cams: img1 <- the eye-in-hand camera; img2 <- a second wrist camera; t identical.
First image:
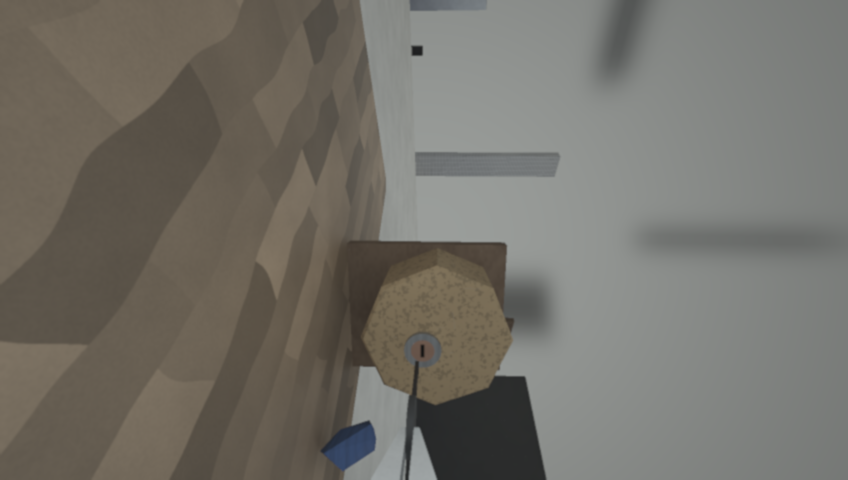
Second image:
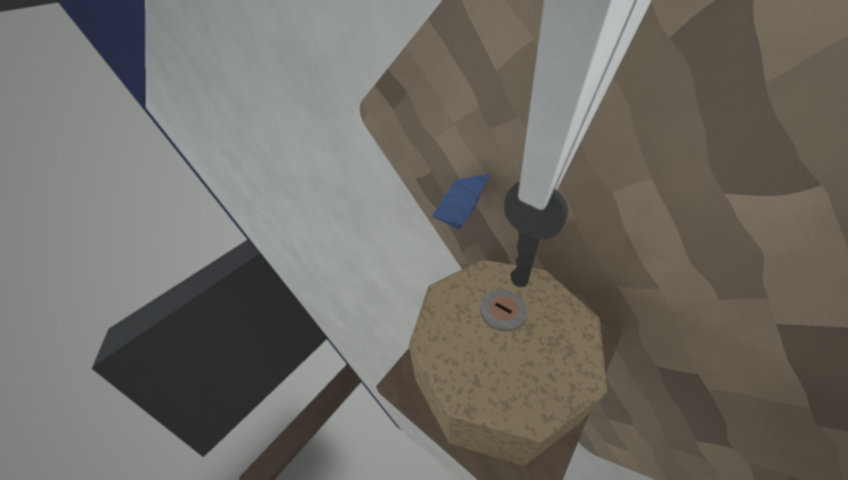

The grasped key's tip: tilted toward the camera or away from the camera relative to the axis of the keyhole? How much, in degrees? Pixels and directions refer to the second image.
0.1° toward
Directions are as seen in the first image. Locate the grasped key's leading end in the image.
[417, 364]
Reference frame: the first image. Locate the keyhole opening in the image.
[422, 351]
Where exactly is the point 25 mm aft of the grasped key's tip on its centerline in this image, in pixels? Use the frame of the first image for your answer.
[414, 395]
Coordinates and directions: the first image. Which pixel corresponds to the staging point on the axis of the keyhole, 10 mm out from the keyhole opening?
[421, 360]
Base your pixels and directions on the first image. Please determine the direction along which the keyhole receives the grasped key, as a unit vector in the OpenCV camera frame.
[0.04, -0.21, 0.98]
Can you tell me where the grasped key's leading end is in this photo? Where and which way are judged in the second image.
[517, 284]
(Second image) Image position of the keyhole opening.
[503, 308]
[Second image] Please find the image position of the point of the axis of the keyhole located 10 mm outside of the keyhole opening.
[505, 296]
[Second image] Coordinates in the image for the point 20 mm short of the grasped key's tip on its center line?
[523, 255]
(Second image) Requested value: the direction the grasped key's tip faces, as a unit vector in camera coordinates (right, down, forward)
[0.06, 0.71, 0.70]
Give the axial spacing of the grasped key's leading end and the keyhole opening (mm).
19
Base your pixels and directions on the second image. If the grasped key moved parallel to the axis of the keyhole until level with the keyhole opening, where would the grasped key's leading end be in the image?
[511, 308]
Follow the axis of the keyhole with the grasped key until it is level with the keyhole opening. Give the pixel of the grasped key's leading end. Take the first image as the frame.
[419, 345]
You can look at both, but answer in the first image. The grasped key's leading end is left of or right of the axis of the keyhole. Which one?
left
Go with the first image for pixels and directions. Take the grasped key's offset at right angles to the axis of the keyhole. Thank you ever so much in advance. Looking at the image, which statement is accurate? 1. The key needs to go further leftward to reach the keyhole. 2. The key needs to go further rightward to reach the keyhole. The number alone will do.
2
